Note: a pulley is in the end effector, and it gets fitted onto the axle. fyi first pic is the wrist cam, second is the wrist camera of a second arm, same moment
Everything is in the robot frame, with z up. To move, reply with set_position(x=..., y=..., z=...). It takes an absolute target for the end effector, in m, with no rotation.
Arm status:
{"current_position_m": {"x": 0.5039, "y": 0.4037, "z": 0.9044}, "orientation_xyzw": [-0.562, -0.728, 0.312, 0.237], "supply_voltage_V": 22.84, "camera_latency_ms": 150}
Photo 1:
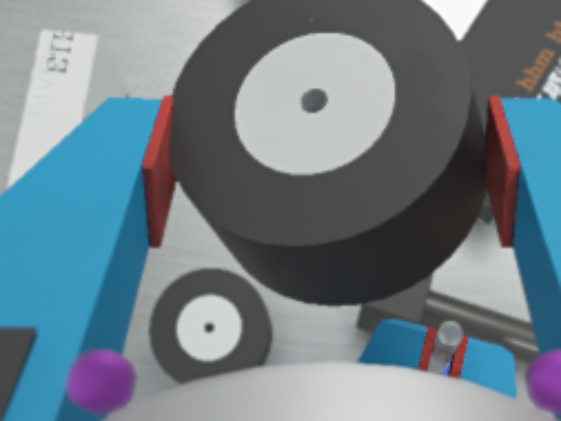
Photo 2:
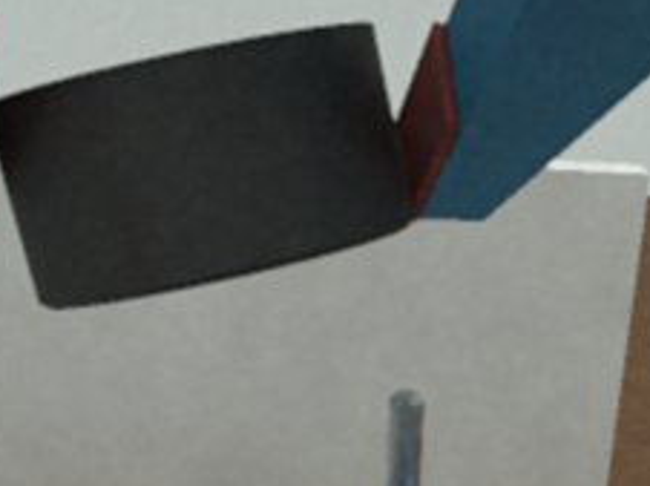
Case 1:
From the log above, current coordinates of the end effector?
{"x": 0.5039, "y": 0.4037, "z": 0.9044}
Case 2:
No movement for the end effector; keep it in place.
set_position(x=0.5039, y=0.4037, z=0.9044)
